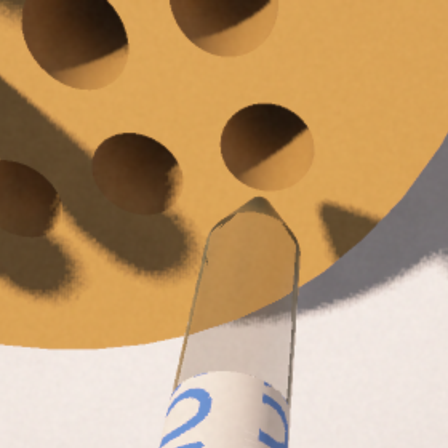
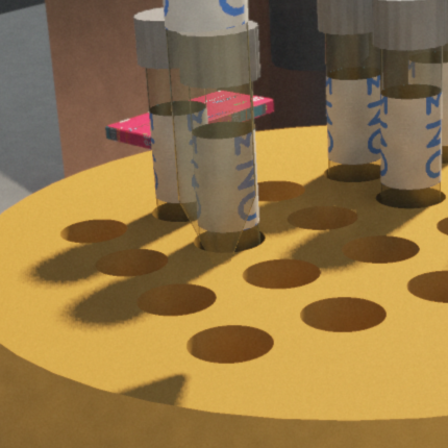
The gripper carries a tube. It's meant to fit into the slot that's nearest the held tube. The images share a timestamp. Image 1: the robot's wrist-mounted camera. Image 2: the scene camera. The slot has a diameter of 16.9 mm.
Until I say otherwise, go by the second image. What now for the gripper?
It's lined up and straight, so push it straight in.
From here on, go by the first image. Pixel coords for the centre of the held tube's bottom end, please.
(259, 206)
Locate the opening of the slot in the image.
(267, 149)
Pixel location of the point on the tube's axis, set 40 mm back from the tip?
(233, 386)
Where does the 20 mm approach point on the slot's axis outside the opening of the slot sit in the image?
(258, 211)
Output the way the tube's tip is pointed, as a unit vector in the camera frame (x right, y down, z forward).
[0.03, -0.73, 0.68]
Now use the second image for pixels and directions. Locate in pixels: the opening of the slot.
(229, 343)
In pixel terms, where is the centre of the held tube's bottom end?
(221, 261)
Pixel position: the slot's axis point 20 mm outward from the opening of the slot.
(224, 247)
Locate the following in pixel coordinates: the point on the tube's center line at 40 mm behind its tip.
(208, 48)
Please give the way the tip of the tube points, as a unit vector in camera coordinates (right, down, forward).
[0.10, 0.92, 0.38]
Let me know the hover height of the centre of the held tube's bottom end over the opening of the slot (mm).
17.3 mm
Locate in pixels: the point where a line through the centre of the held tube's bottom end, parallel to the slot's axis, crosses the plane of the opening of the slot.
(226, 344)
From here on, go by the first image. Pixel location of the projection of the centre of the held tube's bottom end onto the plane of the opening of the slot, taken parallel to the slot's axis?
(267, 152)
